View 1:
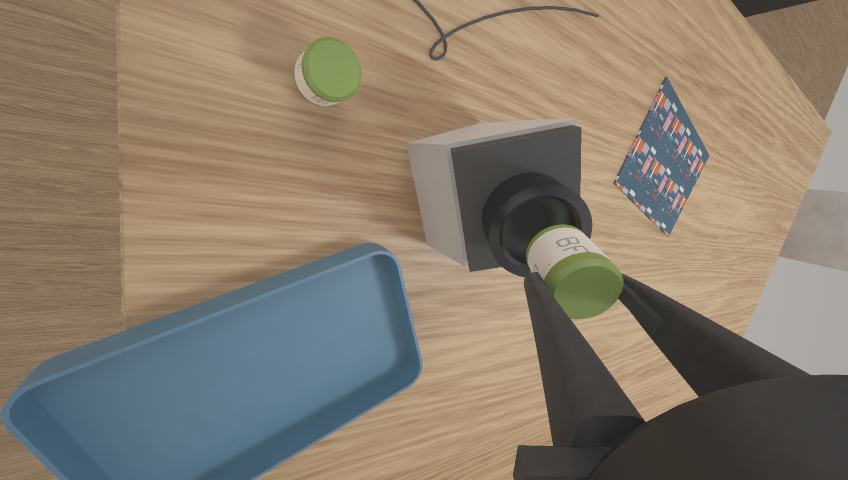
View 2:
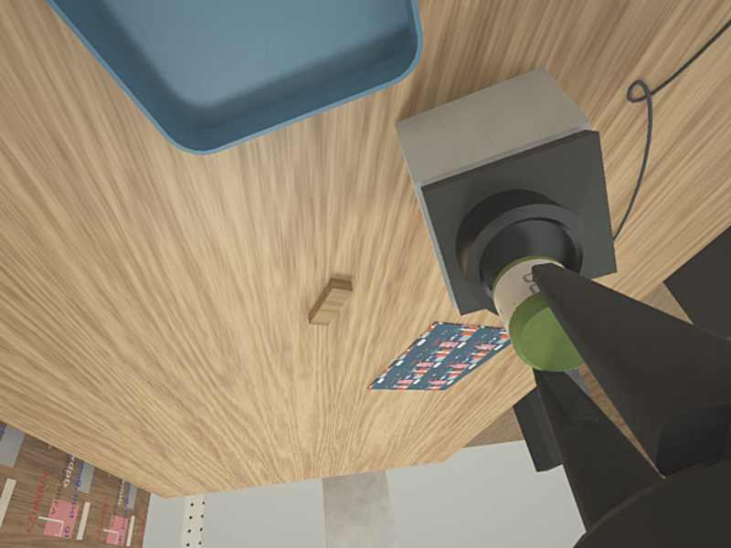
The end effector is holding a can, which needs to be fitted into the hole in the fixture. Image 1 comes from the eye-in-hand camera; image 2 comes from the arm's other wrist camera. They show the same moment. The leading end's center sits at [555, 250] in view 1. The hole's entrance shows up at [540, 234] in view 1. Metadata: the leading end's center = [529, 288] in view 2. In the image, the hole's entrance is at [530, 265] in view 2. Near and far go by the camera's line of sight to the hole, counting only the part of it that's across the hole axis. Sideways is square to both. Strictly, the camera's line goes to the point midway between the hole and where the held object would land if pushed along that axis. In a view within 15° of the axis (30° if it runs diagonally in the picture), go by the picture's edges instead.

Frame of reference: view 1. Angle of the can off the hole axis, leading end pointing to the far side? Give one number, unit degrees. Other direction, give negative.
-2

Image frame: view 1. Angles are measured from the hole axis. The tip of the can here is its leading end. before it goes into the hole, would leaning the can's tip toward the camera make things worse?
yes

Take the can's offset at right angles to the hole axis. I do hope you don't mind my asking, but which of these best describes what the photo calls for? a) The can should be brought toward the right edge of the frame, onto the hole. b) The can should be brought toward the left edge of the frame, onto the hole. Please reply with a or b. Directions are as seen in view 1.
b

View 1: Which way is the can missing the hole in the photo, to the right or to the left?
It's missing it to the right.

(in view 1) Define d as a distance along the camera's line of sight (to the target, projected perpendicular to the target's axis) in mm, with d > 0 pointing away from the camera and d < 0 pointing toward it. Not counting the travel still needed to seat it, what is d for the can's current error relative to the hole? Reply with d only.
6
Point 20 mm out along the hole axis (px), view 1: [553, 251]
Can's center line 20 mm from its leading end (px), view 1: [571, 272]
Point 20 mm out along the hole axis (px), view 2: [548, 286]
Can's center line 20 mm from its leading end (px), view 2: [546, 313]
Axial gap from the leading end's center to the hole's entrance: 11 mm
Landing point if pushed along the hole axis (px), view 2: [521, 277]
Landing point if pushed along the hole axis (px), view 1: [548, 241]

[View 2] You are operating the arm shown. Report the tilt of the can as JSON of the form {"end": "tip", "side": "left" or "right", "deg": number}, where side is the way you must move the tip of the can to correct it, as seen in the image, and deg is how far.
{"end": "tip", "side": "left", "deg": 2}
